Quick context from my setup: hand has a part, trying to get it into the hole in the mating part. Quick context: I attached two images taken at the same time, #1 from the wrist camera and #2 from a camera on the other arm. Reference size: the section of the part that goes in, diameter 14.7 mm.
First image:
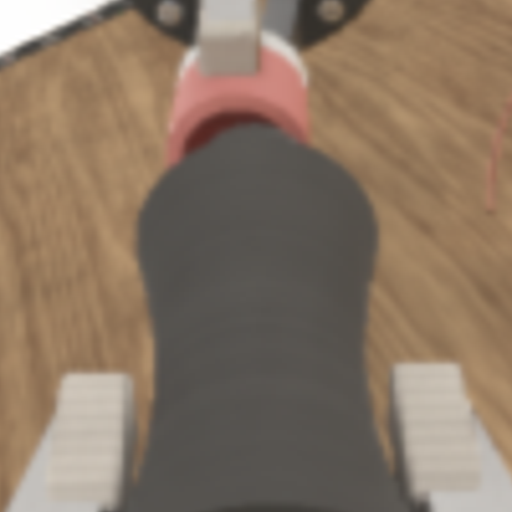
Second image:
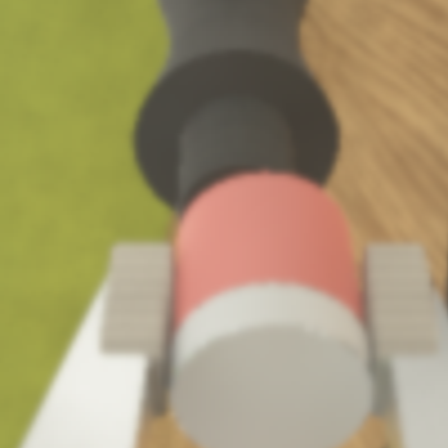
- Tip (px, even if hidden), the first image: (254, 173)
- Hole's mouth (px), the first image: (237, 159)
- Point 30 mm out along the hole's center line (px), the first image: (229, 282)
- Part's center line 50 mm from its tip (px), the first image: (262, 431)
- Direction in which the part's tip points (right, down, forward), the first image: [-0.02, -0.67, 0.74]
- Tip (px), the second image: (238, 215)
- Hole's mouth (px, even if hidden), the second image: (264, 245)
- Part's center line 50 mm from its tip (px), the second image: (234, 42)
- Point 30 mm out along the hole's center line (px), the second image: (257, 110)
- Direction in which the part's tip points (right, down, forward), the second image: [0.04, 0.63, -0.77]
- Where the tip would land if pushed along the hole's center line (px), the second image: (239, 263)
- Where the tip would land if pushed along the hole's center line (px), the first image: (256, 140)
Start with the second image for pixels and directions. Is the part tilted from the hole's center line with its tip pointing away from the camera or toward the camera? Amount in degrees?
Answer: Toward, 2.0°
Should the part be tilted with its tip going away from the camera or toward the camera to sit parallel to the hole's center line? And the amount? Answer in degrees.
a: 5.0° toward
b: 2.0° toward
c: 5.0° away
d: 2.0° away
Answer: d
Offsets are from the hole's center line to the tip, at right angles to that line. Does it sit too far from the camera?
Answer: Yes.
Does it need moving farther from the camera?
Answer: No.
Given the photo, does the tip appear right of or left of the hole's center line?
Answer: Left
